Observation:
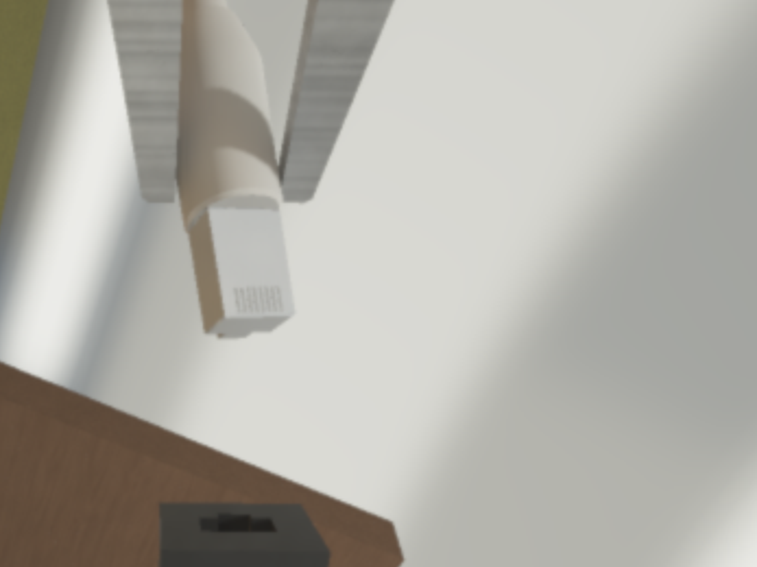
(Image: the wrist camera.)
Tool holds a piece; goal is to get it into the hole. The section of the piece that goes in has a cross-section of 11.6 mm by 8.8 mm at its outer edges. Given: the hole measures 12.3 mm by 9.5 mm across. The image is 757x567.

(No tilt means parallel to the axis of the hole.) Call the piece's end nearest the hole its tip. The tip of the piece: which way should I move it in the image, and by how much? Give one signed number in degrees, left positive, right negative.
13°
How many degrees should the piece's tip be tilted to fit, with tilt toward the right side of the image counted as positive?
-13°
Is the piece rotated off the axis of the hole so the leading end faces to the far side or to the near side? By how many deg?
Near side, 21°
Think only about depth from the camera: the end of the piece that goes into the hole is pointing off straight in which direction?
Toward the camera
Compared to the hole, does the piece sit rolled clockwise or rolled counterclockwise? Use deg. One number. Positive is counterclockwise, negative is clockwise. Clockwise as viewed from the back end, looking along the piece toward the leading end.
24
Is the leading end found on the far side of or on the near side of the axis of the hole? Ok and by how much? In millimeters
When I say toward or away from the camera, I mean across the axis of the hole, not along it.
Near side, 0.3 mm
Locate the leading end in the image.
(249, 325)
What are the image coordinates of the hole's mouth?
(237, 524)
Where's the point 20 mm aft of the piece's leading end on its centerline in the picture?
(227, 184)
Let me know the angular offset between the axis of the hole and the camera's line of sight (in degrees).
72°
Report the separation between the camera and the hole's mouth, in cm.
12.1 cm
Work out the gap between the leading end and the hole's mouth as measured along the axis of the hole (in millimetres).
30.3 mm
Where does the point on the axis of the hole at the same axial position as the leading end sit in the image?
(250, 325)
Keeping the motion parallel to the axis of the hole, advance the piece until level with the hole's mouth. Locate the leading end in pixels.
(236, 525)
